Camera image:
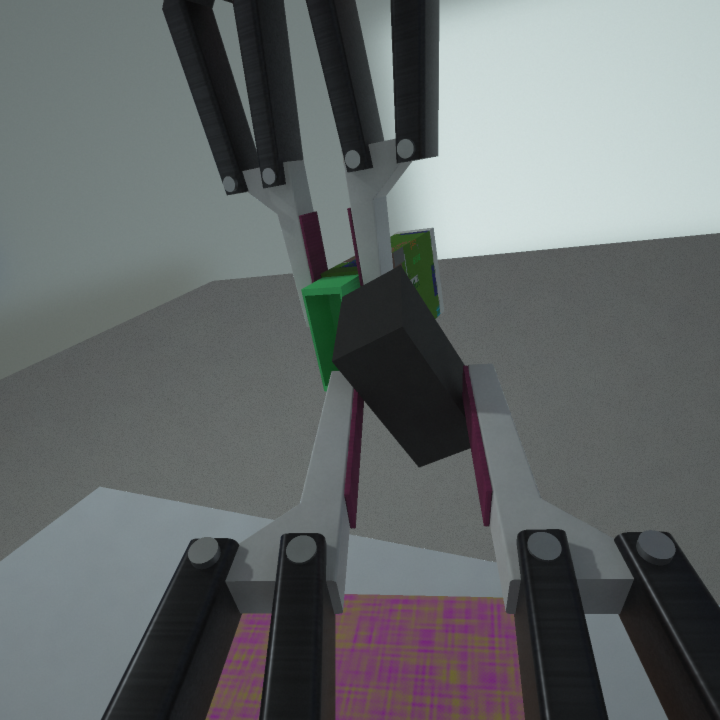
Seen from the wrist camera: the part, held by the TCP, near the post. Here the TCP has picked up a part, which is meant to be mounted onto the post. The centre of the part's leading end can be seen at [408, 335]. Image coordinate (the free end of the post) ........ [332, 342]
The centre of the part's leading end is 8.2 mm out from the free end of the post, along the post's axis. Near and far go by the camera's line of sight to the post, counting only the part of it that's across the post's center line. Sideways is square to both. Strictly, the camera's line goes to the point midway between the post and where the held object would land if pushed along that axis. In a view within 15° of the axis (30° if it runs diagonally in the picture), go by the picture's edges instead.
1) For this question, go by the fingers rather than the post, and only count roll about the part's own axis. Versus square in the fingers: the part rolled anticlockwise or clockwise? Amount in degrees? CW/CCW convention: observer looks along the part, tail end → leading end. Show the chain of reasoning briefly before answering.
Across its leading end, its midline runs from [380, 348] to [437, 321]
Square in the fingers, that would run from [376, 336] to [440, 333]
So it's rolled about 27° anticlockwise
Final answer: 27 degrees anticlockwise
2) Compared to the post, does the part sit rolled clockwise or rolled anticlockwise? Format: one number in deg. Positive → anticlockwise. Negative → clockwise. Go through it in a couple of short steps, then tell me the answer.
Across its leading end, its midline runs from [380, 348] to [437, 321]
Matched to the post, that would run from [377, 340] to [440, 329]
So it's rolled about 19° anticlockwise
Final answer: 19
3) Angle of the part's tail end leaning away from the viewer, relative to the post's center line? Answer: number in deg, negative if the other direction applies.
-8
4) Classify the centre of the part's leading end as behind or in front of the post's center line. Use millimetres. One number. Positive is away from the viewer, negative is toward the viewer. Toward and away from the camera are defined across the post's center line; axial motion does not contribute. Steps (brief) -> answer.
Leading end at [408, 335], post at [332, 342]
Gap along the axis ≈ 8.2 mm
Pushed straight on, it lands at [418, 324]
Its miss has a component of 76.7 px toward the viewer
Scale that way ≈ 2.95 px/mm
Offset = 76.7 / 2.95 = 26.0 mm
Final answer: -26.0
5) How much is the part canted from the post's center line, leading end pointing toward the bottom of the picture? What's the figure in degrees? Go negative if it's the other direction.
-23
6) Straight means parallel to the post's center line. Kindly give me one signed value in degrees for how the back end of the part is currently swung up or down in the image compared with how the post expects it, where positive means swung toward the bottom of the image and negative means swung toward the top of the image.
+23°
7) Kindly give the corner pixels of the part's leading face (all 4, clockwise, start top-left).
[342, 296], [400, 264], [468, 370], [414, 394]
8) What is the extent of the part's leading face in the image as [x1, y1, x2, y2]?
[342, 264, 468, 394]
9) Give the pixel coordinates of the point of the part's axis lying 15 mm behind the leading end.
[410, 370]
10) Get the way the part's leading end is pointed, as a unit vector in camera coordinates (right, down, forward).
[0.05, -0.60, 0.80]
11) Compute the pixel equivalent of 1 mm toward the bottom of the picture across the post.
3.3
